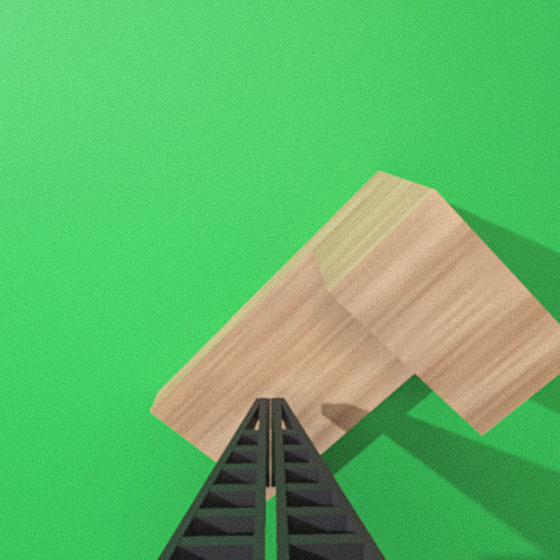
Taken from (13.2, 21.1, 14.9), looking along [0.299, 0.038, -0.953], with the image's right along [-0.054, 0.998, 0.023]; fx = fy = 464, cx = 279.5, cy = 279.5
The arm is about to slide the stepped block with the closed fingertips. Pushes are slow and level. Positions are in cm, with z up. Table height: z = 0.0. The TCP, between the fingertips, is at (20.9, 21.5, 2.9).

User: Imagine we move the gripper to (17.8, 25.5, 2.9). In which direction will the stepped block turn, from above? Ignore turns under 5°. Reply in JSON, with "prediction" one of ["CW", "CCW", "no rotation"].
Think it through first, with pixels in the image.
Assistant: The push goes from (270, 403) to (415, 313).
In the image, it goes mostly right.
The center of mass is at (366, 325). Projected to the push's height, it's at (373, 339).
The push's line passes through the center of mass.
Pushing right, through the center of mass, slides it with almost no turn.
Answer: {"prediction": "no rotation"}

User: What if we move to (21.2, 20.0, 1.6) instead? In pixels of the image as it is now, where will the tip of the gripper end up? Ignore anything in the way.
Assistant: (224, 389)

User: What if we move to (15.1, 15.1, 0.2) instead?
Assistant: (72, 186)

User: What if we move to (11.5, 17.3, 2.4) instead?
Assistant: (113, 50)

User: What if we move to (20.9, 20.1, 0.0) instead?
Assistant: (230, 357)
